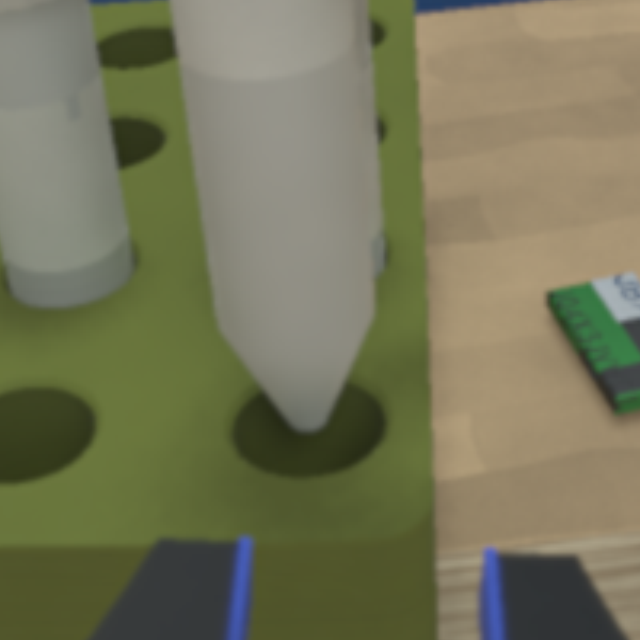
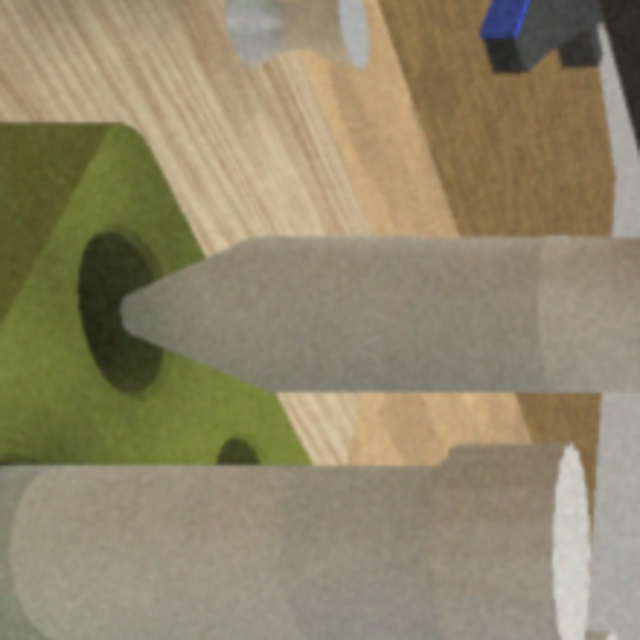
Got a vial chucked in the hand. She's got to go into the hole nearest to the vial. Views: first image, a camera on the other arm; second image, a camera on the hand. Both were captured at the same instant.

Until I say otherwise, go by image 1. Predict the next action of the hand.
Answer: It's lined up and straight, so guide it straight in.
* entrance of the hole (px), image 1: x=308, y=420
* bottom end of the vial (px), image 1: x=308, y=418
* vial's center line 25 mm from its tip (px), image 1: x=292, y=273
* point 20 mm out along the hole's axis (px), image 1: x=296, y=306
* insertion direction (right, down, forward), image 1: [0.08, 0.80, 0.59]
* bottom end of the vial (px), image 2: x=131, y=315
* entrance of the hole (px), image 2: x=130, y=314
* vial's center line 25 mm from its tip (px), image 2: x=309, y=315
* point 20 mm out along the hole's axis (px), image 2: x=272, y=314
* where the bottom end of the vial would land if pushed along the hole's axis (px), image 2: x=130, y=315
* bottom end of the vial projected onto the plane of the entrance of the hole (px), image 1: x=308, y=419
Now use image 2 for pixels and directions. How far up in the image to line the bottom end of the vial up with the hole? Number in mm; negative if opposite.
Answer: 0.1
